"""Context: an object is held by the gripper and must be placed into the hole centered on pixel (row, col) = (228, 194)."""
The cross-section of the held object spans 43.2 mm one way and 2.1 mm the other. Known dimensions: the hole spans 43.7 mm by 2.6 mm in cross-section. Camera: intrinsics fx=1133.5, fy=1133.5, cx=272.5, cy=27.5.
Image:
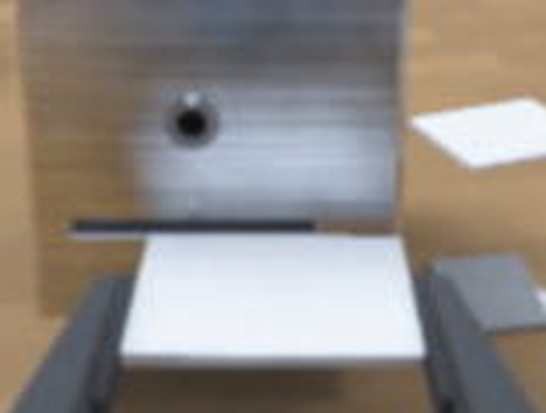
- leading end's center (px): [274, 241]
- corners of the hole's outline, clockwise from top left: [70, 221], [317, 221], [317, 235], [71, 235]
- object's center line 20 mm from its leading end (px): [273, 300]
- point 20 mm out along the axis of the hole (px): [186, 287]
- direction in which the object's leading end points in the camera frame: [0.01, -0.28, 0.96]
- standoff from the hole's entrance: 4.6 mm
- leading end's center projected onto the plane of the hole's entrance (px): [274, 229]
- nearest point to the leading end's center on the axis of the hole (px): [192, 241]
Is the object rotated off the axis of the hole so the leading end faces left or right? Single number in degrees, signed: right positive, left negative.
1
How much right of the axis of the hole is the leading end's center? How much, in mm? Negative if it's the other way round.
14.2
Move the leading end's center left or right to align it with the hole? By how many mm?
14.2 mm left
